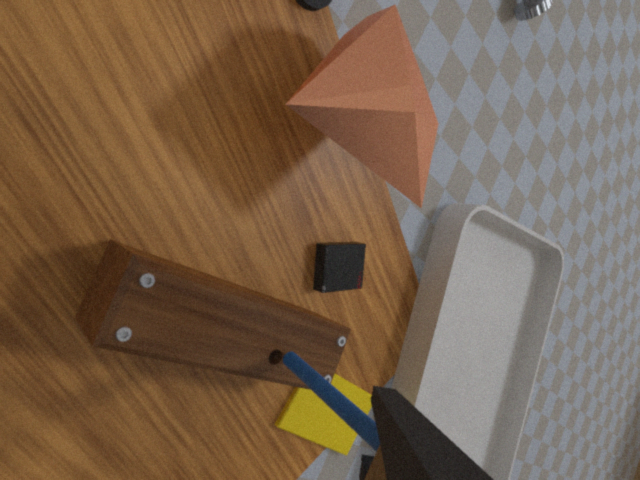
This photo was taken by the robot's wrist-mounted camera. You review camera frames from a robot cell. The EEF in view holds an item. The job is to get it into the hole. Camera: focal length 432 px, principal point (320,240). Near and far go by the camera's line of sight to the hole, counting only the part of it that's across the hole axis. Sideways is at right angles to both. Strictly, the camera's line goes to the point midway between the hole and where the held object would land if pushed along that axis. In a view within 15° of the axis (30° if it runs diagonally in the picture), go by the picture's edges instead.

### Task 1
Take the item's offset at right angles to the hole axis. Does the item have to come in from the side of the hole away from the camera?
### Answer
Yes
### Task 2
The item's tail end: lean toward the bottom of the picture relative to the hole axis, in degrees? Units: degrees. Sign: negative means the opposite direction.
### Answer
5
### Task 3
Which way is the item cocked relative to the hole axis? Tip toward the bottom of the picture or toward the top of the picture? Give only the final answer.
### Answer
Up
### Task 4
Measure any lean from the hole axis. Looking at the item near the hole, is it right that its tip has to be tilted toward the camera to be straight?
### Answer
Yes
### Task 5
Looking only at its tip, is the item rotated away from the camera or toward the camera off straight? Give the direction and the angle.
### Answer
Away from the camera, 6°
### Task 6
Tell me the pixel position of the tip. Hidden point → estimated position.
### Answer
(288,358)
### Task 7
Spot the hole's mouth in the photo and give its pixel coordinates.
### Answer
(275,357)
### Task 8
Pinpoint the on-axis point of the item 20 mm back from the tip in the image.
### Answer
(317,383)
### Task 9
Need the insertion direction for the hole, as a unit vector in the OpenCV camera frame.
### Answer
[-0.61, -0.14, 0.78]
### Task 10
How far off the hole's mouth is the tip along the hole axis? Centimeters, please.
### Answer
0.20 cm
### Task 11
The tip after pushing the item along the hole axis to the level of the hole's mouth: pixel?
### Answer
(285,356)
